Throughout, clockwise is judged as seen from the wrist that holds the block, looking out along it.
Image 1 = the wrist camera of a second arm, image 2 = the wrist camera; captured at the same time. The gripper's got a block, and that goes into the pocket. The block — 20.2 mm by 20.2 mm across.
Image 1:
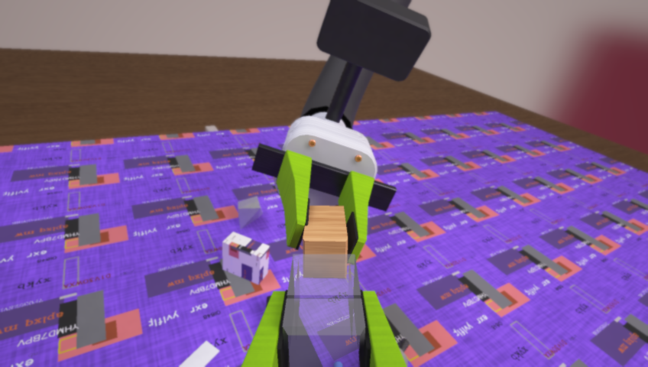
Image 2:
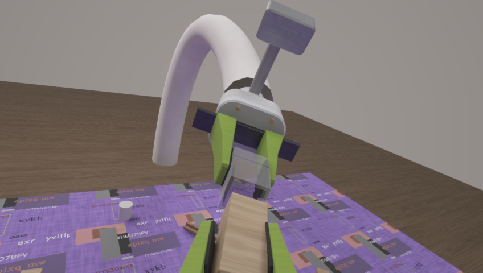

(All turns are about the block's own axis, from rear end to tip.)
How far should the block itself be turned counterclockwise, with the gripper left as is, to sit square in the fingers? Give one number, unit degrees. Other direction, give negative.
+18
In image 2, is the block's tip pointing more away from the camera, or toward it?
Away
